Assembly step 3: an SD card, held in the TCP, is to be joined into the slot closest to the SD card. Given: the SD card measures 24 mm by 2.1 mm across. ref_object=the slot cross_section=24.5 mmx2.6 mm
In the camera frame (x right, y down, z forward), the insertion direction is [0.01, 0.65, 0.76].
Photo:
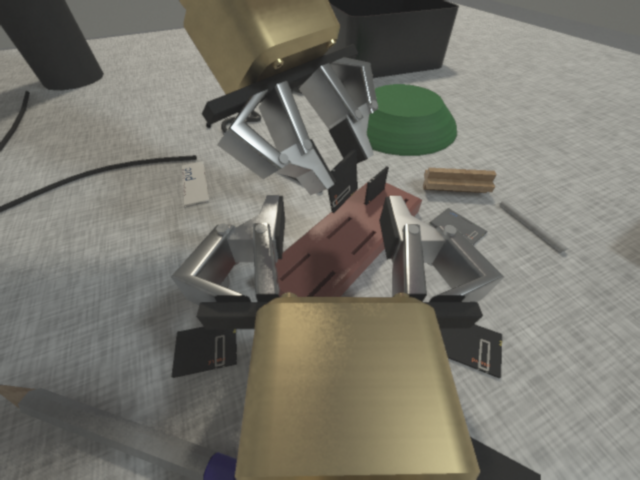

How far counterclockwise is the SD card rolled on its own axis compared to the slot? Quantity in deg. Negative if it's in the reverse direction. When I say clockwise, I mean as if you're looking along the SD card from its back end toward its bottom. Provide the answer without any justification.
-1
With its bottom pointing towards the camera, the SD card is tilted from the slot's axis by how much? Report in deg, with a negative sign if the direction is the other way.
-10
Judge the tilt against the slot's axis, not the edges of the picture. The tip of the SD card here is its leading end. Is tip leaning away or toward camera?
away
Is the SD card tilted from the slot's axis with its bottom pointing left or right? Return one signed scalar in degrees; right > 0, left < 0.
7
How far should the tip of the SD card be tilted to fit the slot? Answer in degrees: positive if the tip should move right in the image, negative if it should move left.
-7°
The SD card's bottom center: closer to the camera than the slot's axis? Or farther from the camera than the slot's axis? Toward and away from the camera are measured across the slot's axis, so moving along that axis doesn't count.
farther
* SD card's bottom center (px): (345, 200)
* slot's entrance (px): (339, 227)
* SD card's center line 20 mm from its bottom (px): (342, 178)
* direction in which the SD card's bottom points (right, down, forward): [0.14, 0.51, 0.85]
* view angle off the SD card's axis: 39°
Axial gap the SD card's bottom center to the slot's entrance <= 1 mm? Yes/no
no
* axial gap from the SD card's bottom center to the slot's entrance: 19 mm
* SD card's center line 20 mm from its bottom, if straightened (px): (346, 174)
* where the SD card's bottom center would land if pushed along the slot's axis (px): (343, 222)
